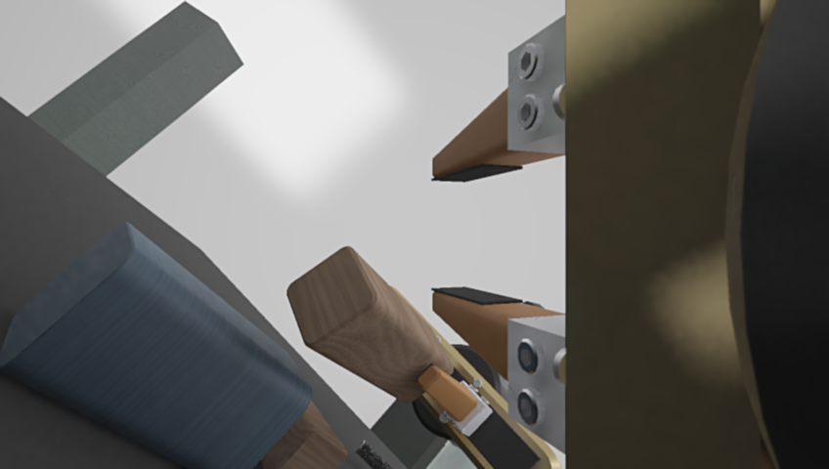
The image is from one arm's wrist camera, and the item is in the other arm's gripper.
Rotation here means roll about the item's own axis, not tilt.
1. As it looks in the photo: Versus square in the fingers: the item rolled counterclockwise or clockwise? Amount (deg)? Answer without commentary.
Clockwise, 12°
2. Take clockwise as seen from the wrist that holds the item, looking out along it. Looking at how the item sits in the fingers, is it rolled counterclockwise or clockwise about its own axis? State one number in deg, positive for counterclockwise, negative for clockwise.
12
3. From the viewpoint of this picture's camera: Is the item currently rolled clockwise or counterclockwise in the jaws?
Clockwise
